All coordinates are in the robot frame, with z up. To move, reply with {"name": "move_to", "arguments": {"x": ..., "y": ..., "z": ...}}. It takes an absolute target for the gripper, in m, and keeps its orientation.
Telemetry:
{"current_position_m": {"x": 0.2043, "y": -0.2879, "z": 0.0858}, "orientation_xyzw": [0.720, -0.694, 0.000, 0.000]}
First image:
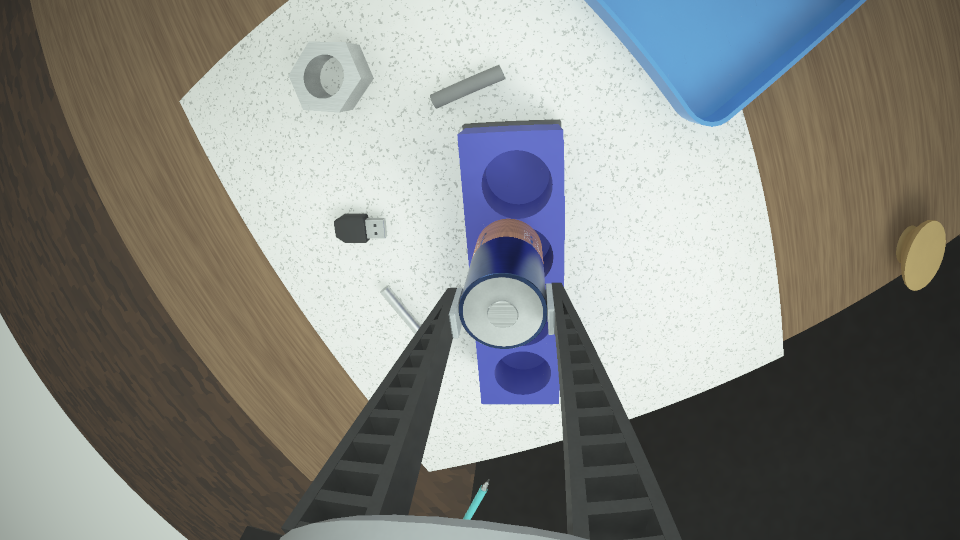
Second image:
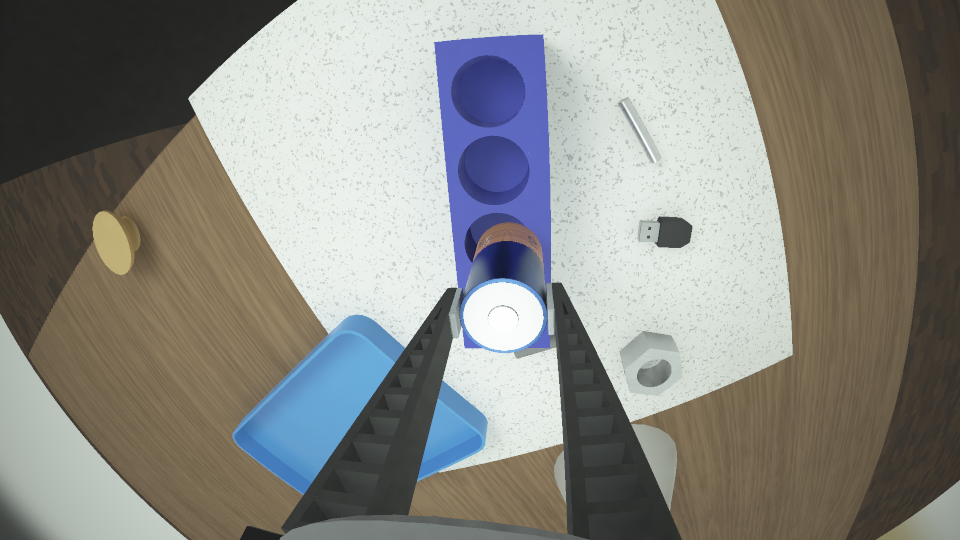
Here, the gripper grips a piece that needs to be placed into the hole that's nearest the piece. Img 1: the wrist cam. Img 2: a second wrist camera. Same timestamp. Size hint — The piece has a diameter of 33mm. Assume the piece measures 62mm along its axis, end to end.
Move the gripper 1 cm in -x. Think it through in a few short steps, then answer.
Now at {"x": 0.2043, "y": -0.2879, "z": 0.0858}
Move by {"x": -0.0100, "y": 0.0000, "z": 0.0000}
x: 0.2043 - 0.0100 = 0.1943
y: -0.2879 + 0.0000 = -0.2879
z: 0.0858 + 0.0000 = 0.0858
=> {"name": "move_to", "arguments": {"x": 0.1943, "y": -0.2879, "z": 0.0858}}
